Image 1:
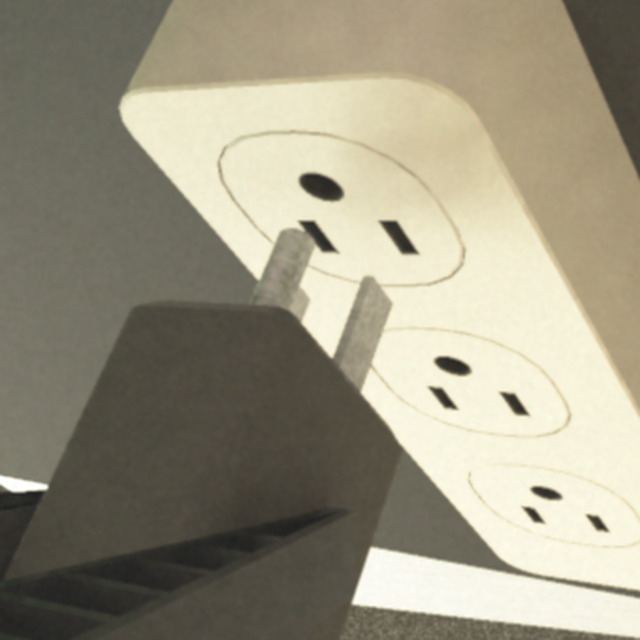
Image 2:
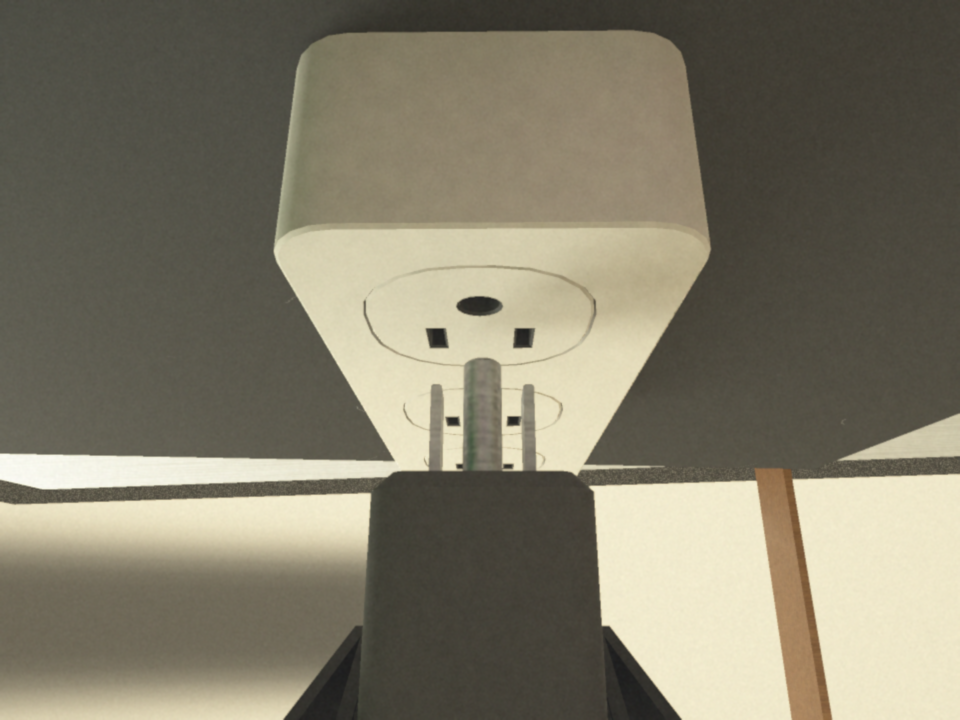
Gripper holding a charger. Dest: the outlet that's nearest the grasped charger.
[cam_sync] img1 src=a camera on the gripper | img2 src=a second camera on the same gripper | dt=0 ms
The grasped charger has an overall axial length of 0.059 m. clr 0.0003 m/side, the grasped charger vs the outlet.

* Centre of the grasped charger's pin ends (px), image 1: [319, 263]
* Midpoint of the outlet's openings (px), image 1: [341, 214]
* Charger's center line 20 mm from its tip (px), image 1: [264, 401]
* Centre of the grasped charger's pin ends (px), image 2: [482, 378]
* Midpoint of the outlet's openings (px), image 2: [480, 324]
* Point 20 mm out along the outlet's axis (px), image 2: [479, 465]
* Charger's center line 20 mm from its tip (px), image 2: [482, 530]
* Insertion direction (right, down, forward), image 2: [0.00, -0.93, 0.36]
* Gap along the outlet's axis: 8.3 mm
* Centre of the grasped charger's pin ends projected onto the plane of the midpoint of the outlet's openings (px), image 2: [482, 321]
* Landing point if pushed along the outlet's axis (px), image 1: [340, 210]

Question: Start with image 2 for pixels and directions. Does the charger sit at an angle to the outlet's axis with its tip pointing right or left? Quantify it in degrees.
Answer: 0°

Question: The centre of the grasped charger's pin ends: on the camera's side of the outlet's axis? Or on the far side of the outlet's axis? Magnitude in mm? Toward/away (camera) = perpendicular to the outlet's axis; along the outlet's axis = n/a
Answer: 0.9 mm to the camera's side

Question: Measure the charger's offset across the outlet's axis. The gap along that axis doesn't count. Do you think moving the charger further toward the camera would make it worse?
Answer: Yes

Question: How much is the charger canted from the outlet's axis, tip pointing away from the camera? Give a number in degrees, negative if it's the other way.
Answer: 0

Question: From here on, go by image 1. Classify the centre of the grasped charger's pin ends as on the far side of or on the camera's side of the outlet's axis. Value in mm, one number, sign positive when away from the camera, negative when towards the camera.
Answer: -0.9

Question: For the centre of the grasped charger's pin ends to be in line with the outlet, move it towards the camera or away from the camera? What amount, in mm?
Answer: 0.9 mm away

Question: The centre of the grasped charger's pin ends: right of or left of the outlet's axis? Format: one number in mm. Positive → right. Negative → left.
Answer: -0.3
